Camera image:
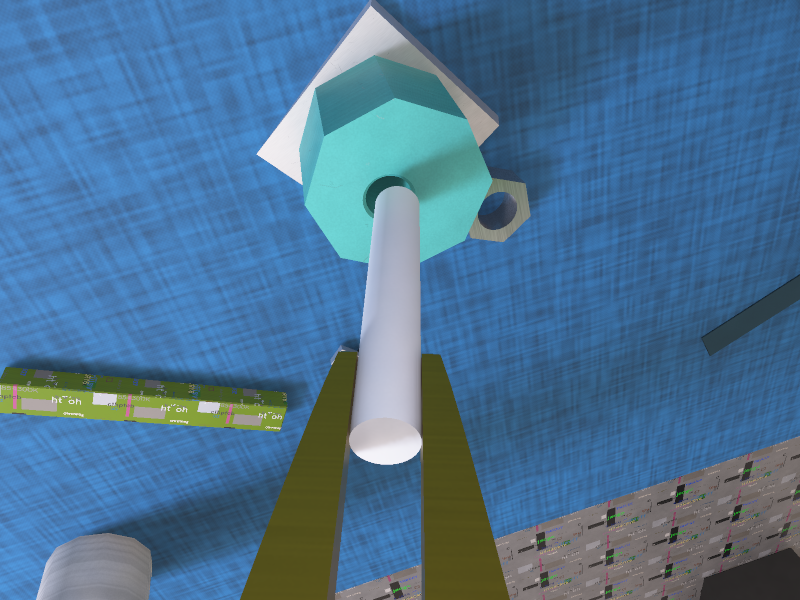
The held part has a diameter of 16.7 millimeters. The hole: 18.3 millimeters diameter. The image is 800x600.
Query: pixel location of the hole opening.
[389, 198]

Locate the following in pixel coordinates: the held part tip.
[397, 204]

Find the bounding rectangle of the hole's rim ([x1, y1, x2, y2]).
[366, 177, 412, 219]

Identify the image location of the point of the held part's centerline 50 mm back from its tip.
[393, 283]

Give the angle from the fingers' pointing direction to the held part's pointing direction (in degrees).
0°

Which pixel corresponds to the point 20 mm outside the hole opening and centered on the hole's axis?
[398, 225]

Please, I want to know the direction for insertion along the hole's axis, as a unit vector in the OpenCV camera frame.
[-0.17, -0.61, 0.78]

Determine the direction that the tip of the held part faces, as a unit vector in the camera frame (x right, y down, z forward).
[0.02, -0.61, 0.79]

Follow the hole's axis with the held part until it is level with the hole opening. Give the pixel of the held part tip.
[393, 194]

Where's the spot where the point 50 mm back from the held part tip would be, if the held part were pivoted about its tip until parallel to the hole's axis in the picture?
[424, 282]

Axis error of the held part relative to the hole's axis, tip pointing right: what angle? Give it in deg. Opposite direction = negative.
11

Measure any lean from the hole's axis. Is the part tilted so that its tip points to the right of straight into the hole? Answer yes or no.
yes

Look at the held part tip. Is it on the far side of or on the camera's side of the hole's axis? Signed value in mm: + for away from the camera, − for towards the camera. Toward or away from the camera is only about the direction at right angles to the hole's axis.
-1.4

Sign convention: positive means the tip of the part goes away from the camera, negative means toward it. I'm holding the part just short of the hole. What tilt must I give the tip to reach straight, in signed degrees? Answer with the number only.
-3

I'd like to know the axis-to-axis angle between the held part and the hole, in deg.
11°
